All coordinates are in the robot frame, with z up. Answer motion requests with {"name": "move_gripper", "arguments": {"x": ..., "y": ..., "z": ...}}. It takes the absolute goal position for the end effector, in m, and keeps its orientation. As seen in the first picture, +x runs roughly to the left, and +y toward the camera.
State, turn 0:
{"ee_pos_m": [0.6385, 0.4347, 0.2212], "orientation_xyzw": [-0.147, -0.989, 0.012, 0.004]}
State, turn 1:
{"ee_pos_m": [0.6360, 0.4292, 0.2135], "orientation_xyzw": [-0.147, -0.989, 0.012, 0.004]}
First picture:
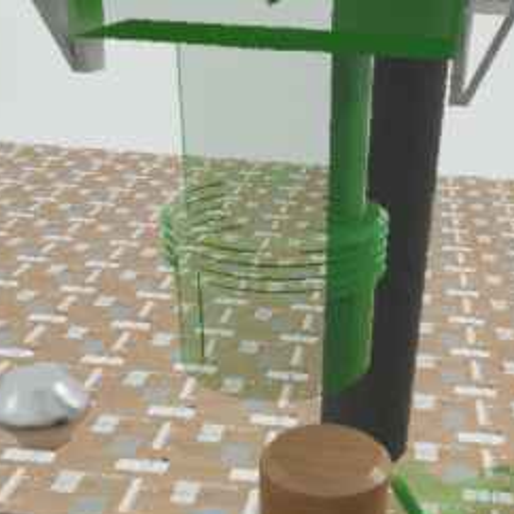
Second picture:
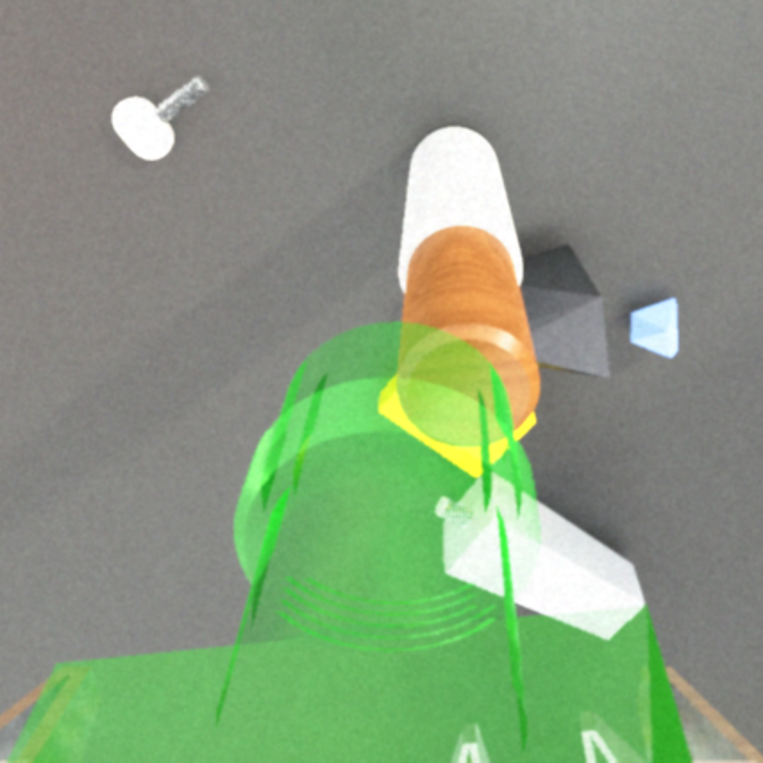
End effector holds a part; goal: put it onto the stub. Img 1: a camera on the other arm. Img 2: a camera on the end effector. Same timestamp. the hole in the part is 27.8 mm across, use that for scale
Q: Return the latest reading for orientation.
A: [-0.147, -0.989, 0.012, 0.004]

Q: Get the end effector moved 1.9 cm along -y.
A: {"name": "move_gripper", "arguments": {"x": 0.6360, "y": 0.4102, "z": 0.2135}}

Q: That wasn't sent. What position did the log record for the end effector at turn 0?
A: [0.6385, 0.4347, 0.2212]

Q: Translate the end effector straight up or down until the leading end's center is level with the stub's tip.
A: {"name": "move_gripper", "arguments": {"x": 0.6360, "y": 0.4292, "z": 0.1976}}
